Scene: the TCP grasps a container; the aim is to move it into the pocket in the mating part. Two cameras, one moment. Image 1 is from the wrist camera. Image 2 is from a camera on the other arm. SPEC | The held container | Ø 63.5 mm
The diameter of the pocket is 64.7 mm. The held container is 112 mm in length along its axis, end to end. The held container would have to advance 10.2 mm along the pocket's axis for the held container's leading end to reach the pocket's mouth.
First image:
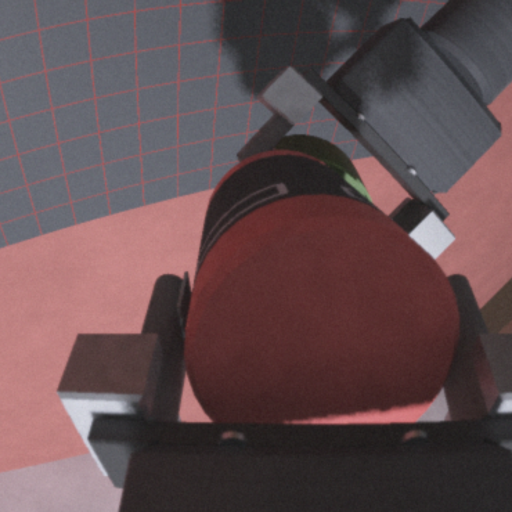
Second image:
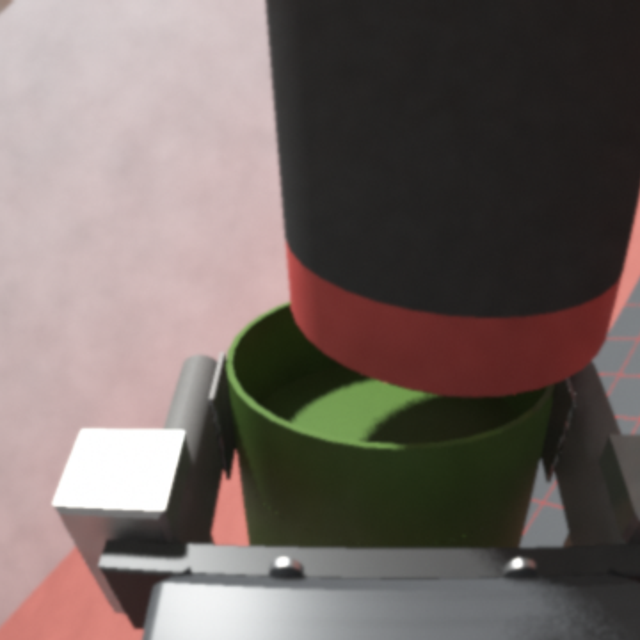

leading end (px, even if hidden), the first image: (280, 223)
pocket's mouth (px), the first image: (302, 229)
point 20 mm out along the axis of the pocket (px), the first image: (304, 247)
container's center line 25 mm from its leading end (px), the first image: (287, 241)
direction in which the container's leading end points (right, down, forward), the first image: [-0.04, -0.46, 0.88]
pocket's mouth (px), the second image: (392, 349)
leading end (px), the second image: (450, 300)
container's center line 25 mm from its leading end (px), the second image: (459, 183)
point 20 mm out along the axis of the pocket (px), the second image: (394, 256)
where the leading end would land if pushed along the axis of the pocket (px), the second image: (447, 345)
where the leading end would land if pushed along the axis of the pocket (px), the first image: (280, 215)

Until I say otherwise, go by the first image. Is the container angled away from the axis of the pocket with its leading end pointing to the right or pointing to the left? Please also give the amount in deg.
6 degrees left

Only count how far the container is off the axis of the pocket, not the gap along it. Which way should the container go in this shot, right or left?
It should go right.

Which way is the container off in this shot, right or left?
It's off to the left.

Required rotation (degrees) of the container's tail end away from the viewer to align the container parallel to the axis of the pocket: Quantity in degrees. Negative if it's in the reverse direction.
+6

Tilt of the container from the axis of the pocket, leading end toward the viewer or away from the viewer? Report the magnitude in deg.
6 degrees away

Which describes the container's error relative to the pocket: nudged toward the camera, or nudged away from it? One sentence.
It's nudged toward the camera.
